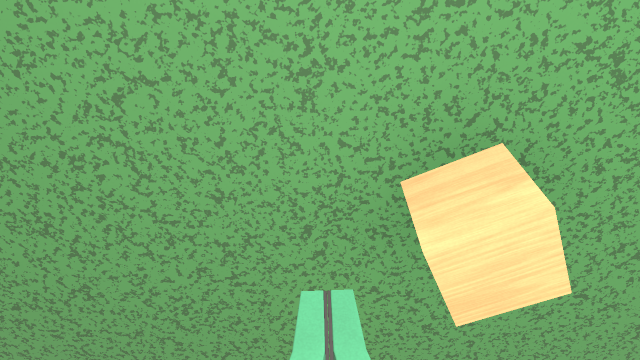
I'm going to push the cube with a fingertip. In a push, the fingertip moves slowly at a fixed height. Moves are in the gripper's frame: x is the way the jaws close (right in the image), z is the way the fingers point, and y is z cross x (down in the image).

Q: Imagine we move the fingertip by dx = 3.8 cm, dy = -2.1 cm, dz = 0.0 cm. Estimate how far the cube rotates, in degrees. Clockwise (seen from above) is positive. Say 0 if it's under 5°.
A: 26

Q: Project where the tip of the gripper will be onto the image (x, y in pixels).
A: (450, 249)

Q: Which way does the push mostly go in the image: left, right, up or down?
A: right

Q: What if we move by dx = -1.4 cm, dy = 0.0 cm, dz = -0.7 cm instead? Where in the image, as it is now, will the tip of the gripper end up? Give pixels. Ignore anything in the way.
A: (284, 318)
